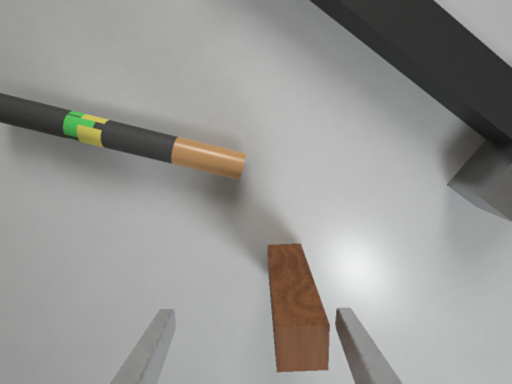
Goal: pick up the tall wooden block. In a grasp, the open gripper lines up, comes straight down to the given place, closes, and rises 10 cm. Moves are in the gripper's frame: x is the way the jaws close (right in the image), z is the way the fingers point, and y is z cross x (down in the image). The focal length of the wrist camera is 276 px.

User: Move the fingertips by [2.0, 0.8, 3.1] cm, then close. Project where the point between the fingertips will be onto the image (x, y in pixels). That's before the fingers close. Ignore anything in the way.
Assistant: [291, 289]

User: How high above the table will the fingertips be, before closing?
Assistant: 3.7 cm

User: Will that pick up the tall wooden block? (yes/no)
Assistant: yes

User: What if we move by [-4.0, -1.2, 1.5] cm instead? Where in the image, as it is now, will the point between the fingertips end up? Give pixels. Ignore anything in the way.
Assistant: [170, 273]

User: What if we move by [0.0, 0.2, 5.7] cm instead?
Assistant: [255, 256]
